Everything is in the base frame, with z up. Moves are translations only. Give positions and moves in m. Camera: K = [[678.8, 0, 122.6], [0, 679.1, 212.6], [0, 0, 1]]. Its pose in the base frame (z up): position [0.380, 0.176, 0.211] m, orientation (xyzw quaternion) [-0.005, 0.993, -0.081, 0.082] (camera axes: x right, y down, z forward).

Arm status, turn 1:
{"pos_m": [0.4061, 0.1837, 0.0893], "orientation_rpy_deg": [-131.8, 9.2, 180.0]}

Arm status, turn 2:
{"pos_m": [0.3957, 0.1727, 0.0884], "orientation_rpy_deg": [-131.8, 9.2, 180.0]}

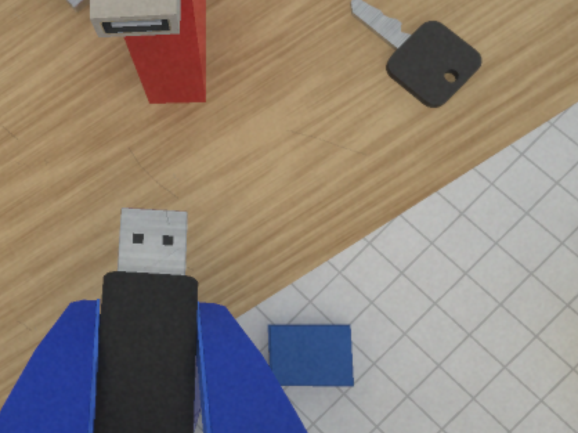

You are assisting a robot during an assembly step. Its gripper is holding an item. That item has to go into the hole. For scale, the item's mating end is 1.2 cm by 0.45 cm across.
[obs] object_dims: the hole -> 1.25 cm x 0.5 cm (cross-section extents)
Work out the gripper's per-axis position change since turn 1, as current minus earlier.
[-0.0104, -0.0110, -0.0009]
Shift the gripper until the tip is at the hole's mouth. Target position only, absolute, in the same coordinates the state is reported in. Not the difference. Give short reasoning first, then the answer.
Now at [0.3957, 0.1727, 0.0884]
Move by [0.0037, -0.0351, 0.0024]
x: 0.3957 + 0.0037 = 0.3994
y: 0.1727 - 0.0351 = 0.1376
z: 0.0884 + 0.0024 = 0.0908
So: [0.3994, 0.1376, 0.0908]
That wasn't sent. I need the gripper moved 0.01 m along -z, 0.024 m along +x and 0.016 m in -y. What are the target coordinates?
[0.4197, 0.1567, 0.0784]
